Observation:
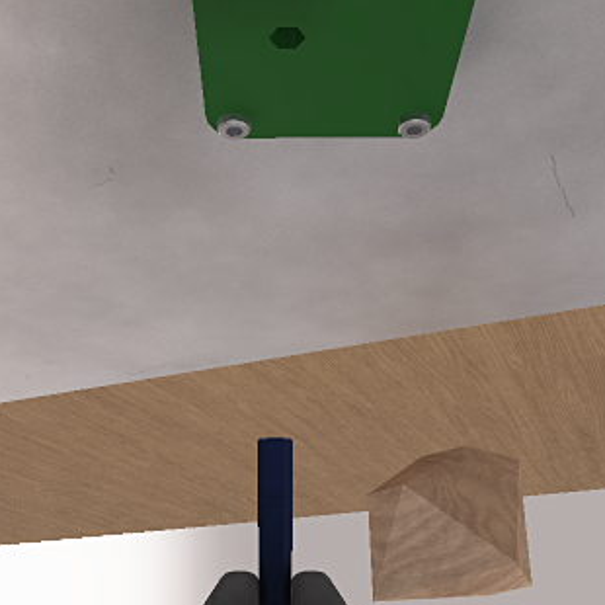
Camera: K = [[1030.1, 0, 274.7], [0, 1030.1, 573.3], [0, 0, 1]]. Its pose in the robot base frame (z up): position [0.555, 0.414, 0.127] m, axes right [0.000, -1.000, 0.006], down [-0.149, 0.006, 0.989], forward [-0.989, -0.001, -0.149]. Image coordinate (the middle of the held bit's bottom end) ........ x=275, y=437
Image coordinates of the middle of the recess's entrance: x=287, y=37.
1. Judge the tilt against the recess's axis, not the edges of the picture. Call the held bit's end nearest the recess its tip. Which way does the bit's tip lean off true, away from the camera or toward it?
Toward

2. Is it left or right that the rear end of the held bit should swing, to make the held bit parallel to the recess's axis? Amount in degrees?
1° right

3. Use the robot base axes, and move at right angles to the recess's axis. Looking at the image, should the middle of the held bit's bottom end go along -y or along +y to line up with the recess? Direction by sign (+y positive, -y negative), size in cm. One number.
-0.3

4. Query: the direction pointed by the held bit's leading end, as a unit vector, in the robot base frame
[0.31, -0.01, -0.95]

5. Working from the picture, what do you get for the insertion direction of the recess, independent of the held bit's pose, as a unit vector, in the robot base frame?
[0.00, 0.00, -1.00]

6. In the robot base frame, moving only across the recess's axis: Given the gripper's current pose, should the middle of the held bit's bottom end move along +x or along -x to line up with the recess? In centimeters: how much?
0.3 cm +x

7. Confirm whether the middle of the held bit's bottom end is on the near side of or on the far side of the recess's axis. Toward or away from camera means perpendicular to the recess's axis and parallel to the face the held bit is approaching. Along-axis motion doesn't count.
far side
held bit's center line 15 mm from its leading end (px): x=275, y=527
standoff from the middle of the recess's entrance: 7.1 cm
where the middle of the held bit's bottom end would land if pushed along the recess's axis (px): x=272, y=48
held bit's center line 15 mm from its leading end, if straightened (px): x=275, y=526
